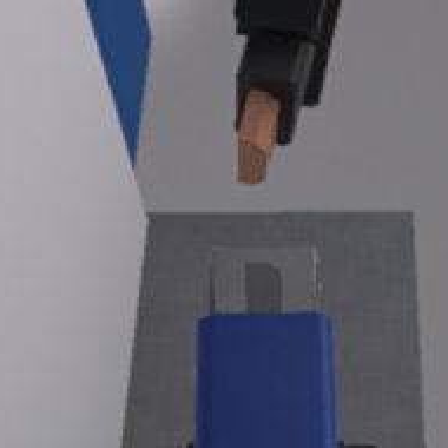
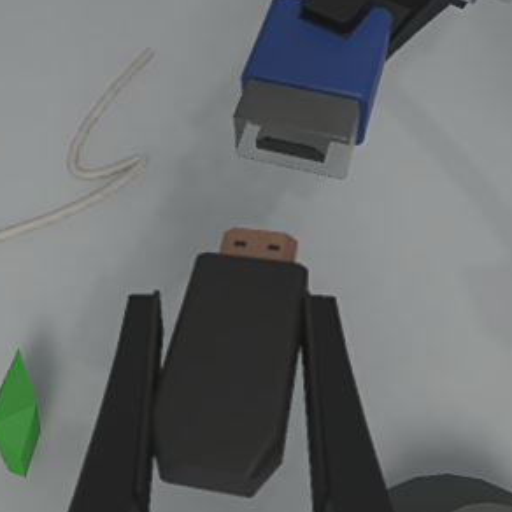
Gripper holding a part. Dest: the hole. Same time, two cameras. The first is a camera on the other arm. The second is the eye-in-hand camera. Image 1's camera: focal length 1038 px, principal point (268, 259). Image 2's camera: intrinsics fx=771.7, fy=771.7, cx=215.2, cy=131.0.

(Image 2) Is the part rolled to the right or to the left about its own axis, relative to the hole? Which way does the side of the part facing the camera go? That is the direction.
left
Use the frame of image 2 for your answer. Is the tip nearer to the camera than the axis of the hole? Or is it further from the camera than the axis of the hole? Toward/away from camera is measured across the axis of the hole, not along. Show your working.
Image 2: tip at (260, 237), hole at (289, 148)
Image 1: tip at (250, 165), hole at (263, 286)
Let g be the gap along the axis, d the offset away from image 2's camera, and s the offset to the right in image 2
s ≈ 0.3 mm
In image 2 it looks 17.5 mm out along the axis: 0.82 g + 0.57 d = 17.5
In image 1 it looks -1.7 mm across the axis (right is positive): -0.98 d - 0.19 s = -1.7
Solving: g = 20.2 mm, d = 1.7 mm
Answer: further
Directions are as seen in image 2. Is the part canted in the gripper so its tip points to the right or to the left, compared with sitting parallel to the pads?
right
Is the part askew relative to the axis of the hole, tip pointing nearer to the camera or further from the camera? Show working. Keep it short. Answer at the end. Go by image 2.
If it were straight, the part would be seen about 62° from end-on
It's seen about 47° from end-on
Its tail end leans 62 - 47 = 15° nearer to the camera, so its tip points further from the camera
Answer: further
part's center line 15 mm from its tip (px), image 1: (273, 80)
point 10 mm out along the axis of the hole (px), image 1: (262, 224)
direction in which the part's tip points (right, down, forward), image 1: [-0.22, 0.91, -0.35]
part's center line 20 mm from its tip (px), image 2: (241, 322)
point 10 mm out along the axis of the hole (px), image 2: (275, 188)
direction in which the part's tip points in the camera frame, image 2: [0.21, -0.61, 0.76]
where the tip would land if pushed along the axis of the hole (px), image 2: (289, 153)
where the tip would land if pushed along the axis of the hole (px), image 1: (251, 287)
